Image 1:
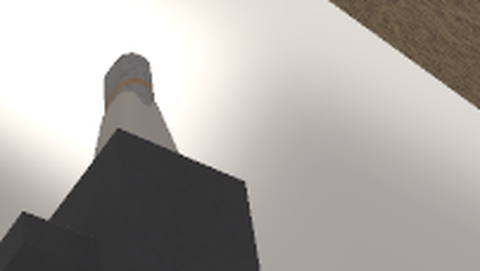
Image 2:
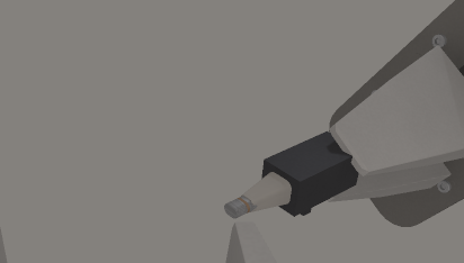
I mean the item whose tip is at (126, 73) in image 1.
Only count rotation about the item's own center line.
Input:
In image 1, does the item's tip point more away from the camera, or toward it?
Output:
away

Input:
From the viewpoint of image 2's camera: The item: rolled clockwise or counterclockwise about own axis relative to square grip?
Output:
counterclockwise

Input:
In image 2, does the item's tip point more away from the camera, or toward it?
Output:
toward
